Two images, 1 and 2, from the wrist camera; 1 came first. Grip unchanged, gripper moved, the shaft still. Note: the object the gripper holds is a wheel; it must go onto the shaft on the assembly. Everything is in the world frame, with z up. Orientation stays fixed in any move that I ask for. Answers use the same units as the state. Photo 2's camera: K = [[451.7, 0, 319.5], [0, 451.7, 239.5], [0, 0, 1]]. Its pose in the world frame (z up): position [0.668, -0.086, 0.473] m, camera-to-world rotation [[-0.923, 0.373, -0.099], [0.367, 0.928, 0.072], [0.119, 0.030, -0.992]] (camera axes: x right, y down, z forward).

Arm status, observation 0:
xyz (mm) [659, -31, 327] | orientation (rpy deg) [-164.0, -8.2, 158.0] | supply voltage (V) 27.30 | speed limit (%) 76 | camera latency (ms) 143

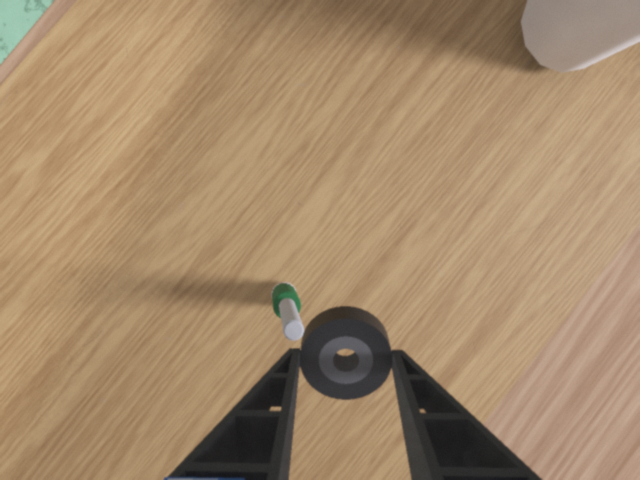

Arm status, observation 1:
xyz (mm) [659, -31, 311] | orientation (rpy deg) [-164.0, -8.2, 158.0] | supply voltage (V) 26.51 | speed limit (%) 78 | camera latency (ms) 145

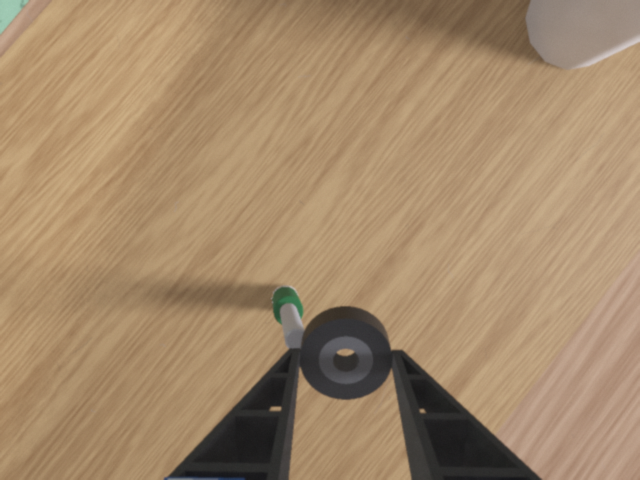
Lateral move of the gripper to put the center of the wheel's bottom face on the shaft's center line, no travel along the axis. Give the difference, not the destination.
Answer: [17, -8, 0]
